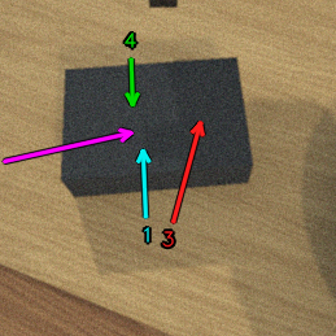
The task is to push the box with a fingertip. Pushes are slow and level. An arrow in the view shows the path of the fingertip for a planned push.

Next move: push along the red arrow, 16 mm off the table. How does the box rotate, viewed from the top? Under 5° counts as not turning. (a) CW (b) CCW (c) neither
b
